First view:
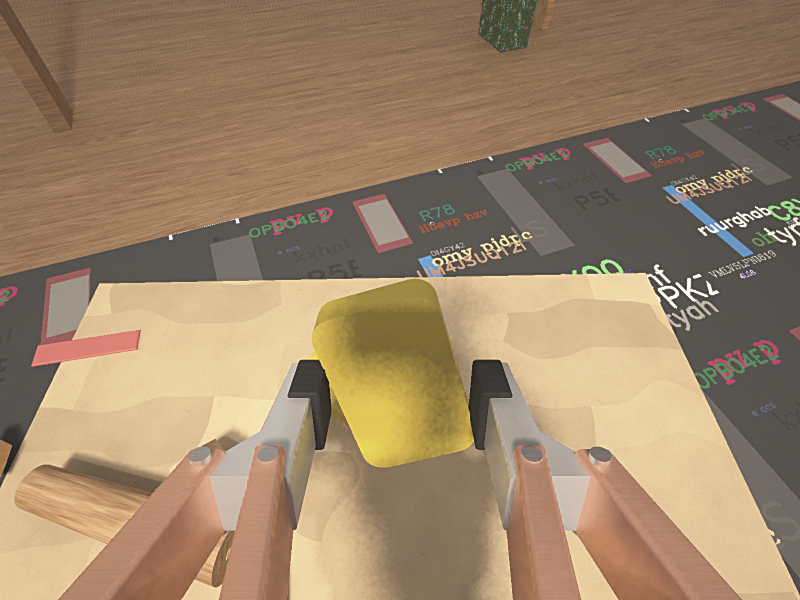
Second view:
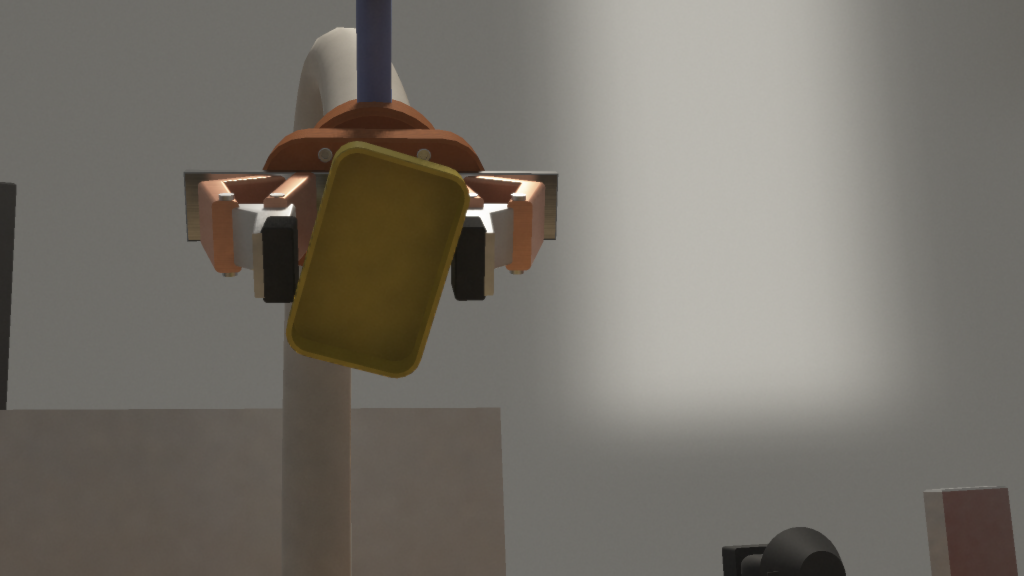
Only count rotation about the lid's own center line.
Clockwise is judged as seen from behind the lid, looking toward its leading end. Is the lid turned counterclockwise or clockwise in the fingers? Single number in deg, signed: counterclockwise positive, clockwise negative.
16

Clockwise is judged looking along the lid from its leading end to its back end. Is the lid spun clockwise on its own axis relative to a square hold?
yes

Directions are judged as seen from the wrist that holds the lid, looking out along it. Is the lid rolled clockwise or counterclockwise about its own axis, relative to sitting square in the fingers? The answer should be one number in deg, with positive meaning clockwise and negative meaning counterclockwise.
-16

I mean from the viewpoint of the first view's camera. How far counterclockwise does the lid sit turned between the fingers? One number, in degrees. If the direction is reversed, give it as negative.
16
